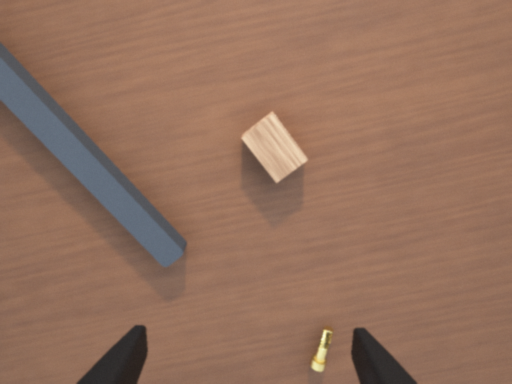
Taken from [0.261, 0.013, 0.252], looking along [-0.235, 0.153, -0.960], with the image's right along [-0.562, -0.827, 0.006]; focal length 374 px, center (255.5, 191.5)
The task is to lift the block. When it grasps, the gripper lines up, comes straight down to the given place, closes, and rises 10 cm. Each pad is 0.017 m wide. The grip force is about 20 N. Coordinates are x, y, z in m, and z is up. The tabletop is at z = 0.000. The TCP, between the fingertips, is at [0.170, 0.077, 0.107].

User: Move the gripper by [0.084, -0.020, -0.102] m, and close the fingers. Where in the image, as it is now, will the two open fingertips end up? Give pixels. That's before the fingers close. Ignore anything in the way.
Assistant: [133, 131] and [275, 133]

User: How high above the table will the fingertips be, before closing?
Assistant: 0.005 m

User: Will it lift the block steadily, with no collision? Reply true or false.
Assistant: false

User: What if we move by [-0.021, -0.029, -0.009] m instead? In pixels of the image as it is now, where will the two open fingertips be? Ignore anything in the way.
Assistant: [226, 327] and [420, 329]

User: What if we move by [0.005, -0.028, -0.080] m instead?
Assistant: [209, 231] and [354, 233]

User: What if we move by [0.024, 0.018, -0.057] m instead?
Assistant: [124, 261] and [281, 263]
